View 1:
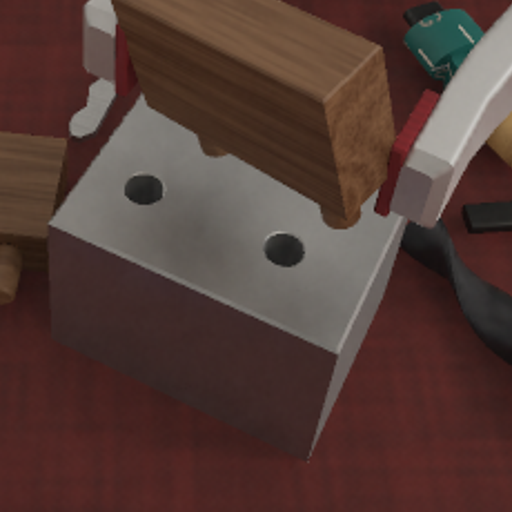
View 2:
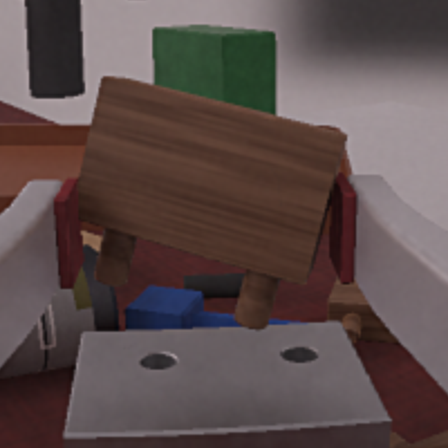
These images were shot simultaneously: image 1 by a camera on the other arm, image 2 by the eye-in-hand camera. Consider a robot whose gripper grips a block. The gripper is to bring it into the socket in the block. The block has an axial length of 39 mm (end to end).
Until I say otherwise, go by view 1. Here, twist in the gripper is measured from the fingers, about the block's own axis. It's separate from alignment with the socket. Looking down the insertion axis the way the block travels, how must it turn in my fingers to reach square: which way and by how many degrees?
Counterclockwise, 14 degrees
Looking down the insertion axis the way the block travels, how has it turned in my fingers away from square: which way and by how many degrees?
Clockwise, 14 degrees
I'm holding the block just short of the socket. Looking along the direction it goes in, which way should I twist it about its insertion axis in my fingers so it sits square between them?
Counterclockwise
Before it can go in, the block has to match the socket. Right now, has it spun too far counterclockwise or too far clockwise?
clockwise
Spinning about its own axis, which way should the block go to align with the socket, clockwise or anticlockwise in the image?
It should go anticlockwise.
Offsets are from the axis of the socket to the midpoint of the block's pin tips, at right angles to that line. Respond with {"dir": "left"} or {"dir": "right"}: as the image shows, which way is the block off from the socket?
{"dir": "right"}
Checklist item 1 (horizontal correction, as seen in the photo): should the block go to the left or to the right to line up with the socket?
Left
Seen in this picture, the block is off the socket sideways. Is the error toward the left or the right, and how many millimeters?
Toward the right, 10.4 mm
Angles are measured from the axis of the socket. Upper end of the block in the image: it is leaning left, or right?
left
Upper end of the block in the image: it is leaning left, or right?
left
